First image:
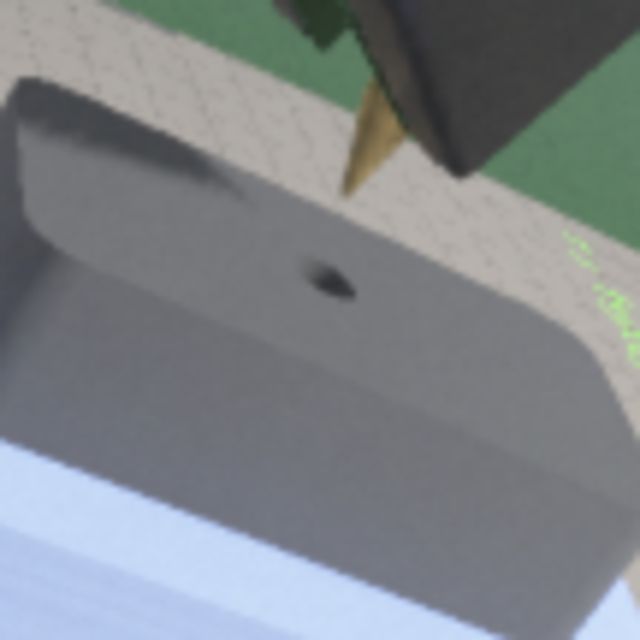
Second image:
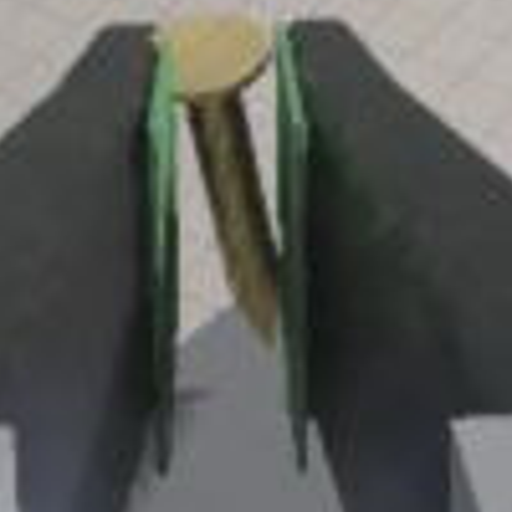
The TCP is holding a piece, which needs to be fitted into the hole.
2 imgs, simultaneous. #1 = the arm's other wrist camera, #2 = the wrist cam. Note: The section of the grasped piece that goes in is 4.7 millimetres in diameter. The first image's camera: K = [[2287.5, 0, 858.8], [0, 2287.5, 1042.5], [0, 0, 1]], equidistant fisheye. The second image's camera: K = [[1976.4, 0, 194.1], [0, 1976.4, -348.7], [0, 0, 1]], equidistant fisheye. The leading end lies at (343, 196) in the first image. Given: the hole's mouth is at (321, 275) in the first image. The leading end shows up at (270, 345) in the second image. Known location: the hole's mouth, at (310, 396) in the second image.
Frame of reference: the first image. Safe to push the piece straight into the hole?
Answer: Not yet. Tilt the piece's upper end 5° right and 3° towards the camera, pivoting on its leading end. Shift the piece 1.8 mm right and 3.3 mm towards the camera. Then slide it straight in.

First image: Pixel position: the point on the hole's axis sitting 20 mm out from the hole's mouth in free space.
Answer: (486, 37)

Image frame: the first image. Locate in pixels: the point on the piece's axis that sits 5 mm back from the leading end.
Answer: (378, 134)

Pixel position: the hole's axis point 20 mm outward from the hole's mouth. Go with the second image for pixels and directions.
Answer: (297, 228)

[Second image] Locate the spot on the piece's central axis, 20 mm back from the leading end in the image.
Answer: (229, 172)

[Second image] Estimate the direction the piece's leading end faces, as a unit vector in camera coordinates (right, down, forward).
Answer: [0.18, 0.89, 0.41]

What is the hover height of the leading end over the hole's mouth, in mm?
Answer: 4.5

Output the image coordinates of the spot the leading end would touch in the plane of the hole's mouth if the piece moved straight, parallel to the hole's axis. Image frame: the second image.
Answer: (273, 381)

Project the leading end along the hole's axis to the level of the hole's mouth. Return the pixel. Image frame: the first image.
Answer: (308, 249)

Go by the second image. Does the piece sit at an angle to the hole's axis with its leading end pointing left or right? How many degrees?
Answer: 6° right

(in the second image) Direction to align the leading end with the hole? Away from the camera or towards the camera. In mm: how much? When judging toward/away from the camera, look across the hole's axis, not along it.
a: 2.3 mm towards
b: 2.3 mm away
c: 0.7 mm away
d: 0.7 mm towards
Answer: a

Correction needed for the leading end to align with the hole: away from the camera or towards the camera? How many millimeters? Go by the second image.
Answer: 2.3 mm towards
